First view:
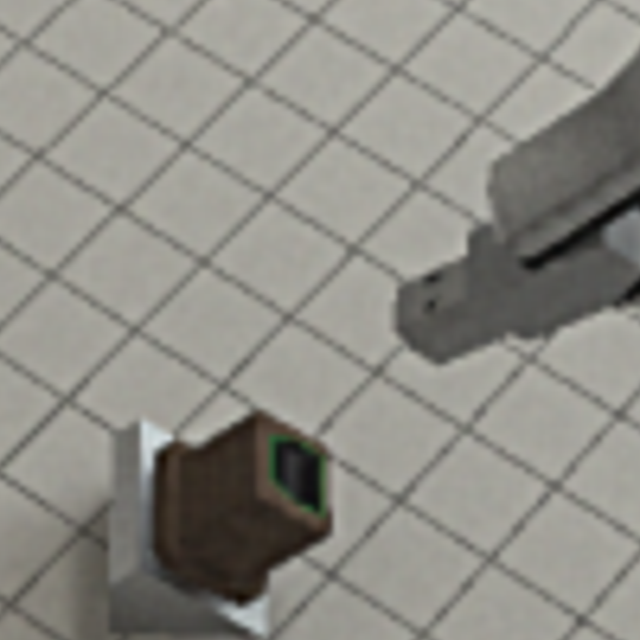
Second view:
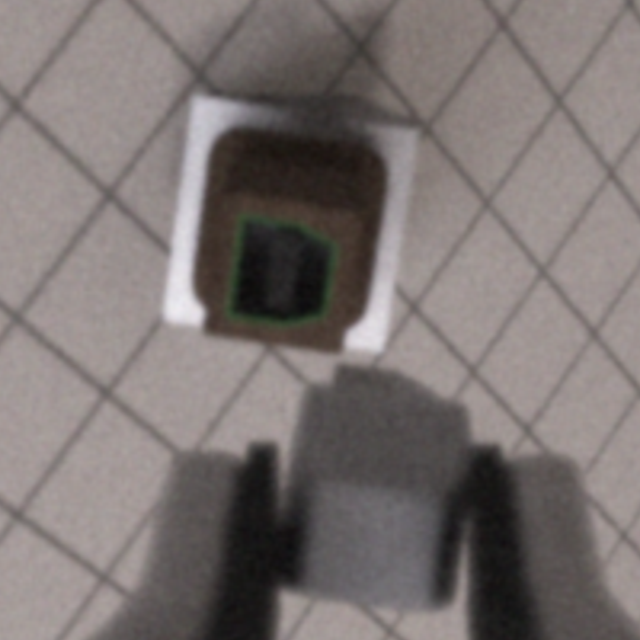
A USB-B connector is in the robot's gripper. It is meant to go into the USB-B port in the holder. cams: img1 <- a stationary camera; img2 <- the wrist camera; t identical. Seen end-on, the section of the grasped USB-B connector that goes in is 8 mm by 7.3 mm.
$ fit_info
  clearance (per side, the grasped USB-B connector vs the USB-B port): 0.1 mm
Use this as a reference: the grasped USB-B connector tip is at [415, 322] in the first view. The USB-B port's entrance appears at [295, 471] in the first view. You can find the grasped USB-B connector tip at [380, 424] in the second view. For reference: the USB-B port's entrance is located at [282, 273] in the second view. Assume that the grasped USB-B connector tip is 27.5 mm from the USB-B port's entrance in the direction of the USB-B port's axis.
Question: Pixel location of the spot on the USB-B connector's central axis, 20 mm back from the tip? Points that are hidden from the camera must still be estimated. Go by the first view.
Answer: [552, 262]
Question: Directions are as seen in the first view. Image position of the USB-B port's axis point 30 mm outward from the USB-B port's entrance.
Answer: [485, 357]
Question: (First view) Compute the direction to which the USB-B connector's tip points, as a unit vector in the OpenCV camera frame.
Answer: [-0.72, 0.38, 0.58]
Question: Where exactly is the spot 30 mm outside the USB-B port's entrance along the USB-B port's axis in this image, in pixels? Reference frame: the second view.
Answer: [264, 393]
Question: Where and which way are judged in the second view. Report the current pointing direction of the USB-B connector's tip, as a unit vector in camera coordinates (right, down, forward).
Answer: [0.01, -0.18, 0.98]
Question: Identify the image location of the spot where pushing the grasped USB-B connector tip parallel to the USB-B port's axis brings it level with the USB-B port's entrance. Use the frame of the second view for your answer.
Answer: [378, 310]
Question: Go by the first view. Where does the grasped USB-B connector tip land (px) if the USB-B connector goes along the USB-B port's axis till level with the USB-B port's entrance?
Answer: [243, 428]
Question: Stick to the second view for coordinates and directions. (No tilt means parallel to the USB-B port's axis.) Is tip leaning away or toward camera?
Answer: away
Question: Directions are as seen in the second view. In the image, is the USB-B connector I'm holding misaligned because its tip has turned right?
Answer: Yes
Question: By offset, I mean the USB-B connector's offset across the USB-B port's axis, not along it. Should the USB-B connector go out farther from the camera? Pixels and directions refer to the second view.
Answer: No
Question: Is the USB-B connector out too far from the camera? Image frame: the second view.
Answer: Yes
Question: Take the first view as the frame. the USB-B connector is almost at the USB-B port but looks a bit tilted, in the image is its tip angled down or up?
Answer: its tip is angled up.
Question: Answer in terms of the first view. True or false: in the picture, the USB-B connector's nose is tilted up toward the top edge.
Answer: True
